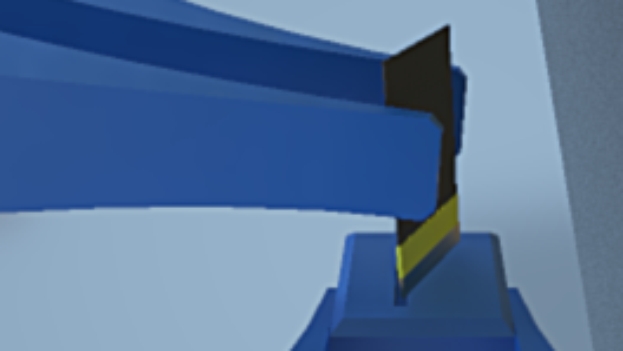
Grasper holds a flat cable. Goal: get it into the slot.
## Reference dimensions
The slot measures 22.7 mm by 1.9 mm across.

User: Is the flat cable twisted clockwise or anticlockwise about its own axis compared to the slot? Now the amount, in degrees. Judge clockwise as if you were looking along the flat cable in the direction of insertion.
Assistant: 29° clockwise

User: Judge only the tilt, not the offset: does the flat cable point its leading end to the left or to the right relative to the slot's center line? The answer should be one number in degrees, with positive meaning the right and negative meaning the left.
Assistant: 3

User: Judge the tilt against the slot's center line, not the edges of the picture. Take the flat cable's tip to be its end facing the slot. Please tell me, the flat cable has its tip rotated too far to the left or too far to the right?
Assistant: Too far to the right.

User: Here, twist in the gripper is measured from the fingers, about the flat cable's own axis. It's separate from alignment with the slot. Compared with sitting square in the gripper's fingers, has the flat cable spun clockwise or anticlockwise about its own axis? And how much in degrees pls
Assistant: 16° clockwise

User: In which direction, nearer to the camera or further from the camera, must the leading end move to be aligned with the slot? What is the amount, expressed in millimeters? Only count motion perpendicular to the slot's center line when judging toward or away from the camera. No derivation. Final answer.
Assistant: 1 mm further
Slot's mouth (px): [402, 269]
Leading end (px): [432, 267]
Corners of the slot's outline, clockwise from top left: [398, 238], [408, 238], [407, 305], [395, 305]
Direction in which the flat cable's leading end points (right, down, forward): [0.06, 0.89, 0.46]
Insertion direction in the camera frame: [0.00, 0.89, 0.46]
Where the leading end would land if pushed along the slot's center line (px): [432, 272]
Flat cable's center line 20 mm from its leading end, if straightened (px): [432, 165]
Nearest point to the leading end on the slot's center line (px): [402, 264]
